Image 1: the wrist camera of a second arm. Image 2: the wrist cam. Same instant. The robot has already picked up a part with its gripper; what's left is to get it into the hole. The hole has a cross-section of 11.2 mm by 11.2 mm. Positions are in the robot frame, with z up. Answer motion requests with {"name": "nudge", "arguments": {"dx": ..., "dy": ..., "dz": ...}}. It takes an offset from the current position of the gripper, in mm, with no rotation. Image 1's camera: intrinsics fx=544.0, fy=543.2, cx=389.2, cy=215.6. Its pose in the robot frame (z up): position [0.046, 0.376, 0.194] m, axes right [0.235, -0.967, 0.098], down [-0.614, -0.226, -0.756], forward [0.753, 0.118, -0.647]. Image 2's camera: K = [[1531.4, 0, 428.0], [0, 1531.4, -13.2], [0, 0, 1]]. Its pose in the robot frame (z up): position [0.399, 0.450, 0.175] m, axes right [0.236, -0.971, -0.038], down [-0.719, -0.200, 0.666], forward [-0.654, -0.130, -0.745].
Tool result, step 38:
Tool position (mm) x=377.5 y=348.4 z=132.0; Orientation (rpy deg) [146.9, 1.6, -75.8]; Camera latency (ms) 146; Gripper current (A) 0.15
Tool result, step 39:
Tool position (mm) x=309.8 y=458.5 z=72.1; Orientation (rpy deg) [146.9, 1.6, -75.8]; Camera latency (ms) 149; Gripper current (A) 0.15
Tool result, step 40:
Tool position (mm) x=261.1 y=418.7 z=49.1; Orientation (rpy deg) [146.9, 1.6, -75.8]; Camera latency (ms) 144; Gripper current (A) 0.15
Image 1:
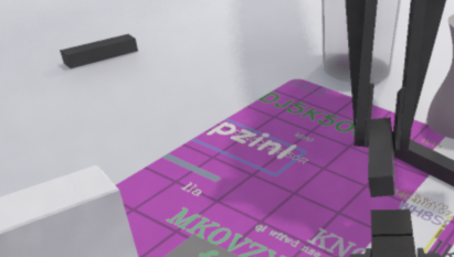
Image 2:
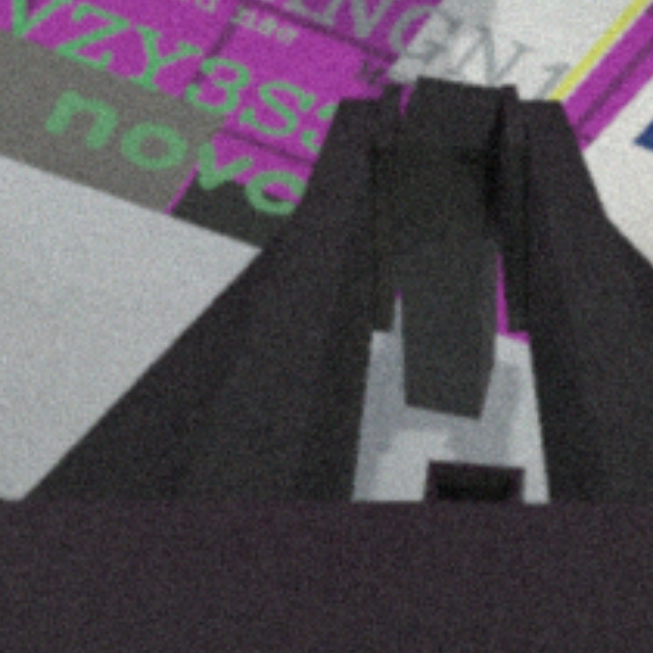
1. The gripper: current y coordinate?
418.7

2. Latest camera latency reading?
144 ms

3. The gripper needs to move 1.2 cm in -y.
{"name": "nudge", "arguments": {"dx": 0.0, "dy": -12.0, "dz": 0.0}}
